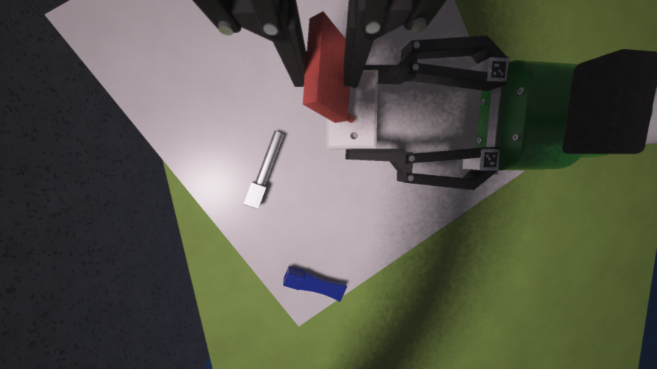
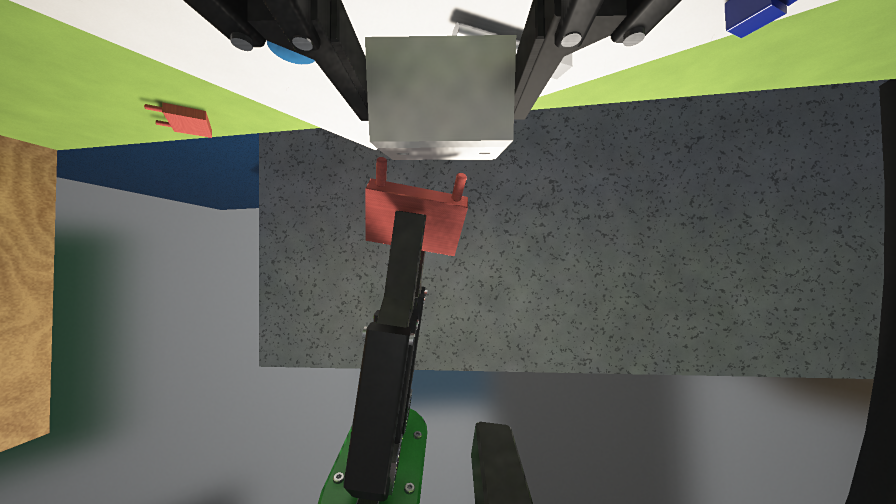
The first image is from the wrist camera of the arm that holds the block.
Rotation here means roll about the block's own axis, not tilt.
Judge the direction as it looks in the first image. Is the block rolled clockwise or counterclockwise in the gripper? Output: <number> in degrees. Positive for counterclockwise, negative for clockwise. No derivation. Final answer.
-4.8
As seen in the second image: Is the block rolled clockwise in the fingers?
no
